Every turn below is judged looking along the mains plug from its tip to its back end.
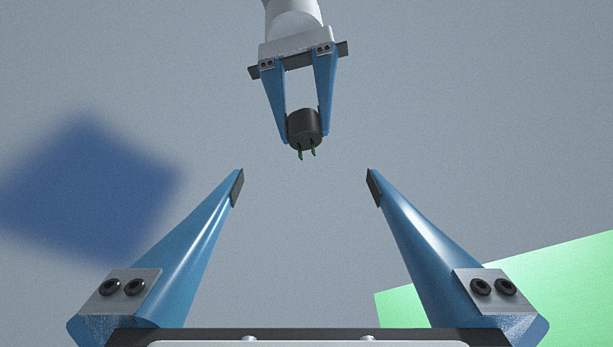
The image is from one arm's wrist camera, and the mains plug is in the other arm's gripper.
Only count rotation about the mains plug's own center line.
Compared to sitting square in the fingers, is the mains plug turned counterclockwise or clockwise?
counterclockwise
